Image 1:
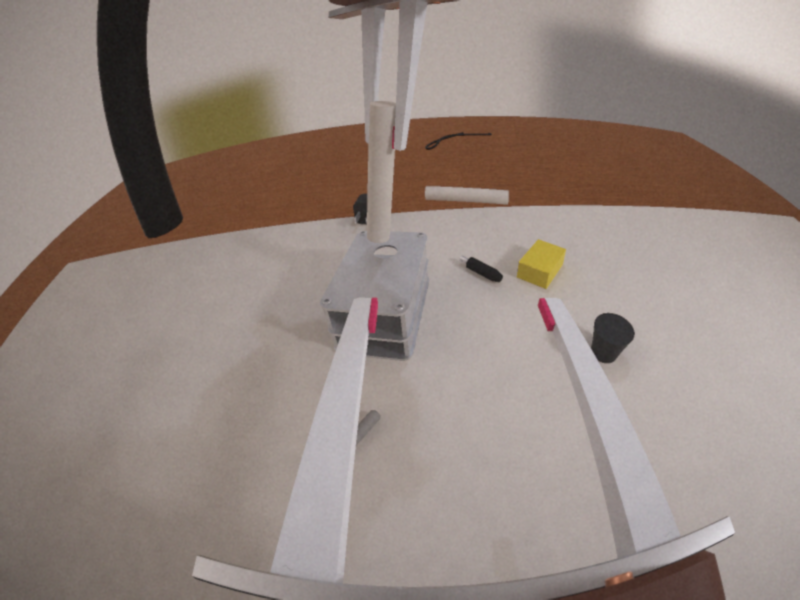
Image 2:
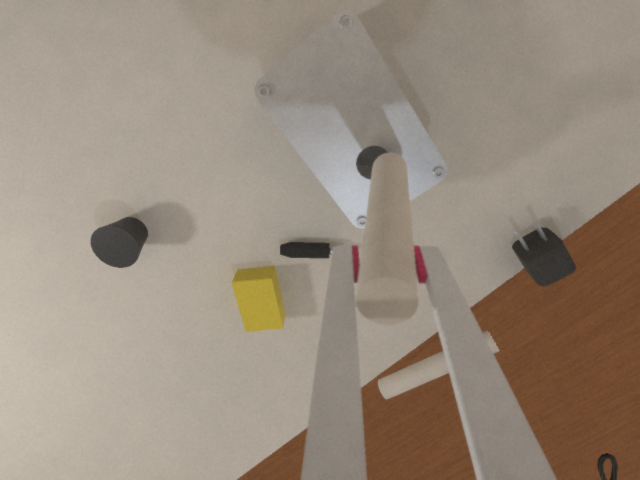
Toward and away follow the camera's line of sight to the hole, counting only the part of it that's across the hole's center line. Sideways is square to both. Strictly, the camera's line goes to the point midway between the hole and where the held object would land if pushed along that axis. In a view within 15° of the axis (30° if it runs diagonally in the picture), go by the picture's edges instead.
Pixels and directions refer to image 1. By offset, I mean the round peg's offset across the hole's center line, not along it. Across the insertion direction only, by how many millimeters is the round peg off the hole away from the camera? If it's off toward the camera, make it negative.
+5.9 mm
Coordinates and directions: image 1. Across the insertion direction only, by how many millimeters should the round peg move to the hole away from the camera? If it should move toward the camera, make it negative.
-5.9 mm
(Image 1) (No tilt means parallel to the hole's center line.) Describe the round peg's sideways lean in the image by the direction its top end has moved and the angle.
Right, 8°
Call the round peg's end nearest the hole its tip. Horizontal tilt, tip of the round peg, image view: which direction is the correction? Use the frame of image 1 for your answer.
Right
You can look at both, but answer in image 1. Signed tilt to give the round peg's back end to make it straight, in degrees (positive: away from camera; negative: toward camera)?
+4°
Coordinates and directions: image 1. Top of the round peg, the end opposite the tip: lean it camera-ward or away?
Away
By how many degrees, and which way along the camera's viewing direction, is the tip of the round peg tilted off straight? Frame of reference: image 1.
4° away from the camera
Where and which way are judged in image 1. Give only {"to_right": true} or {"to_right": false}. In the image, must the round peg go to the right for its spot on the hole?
{"to_right": true}
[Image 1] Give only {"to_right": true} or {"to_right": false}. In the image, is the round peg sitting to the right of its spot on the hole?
{"to_right": false}
